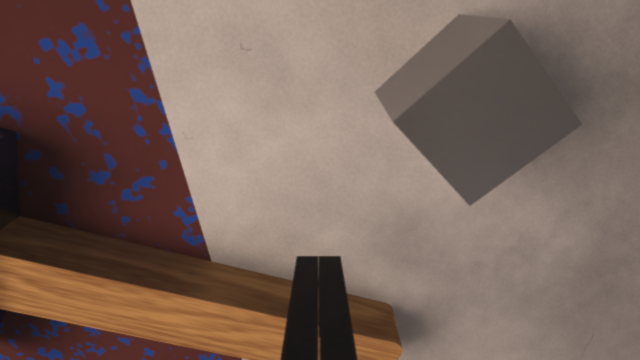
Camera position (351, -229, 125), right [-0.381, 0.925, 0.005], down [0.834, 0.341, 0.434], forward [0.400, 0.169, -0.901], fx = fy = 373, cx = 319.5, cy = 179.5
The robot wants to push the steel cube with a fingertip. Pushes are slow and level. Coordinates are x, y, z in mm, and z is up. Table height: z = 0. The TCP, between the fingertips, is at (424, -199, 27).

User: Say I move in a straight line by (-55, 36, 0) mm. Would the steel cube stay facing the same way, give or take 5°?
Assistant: No.
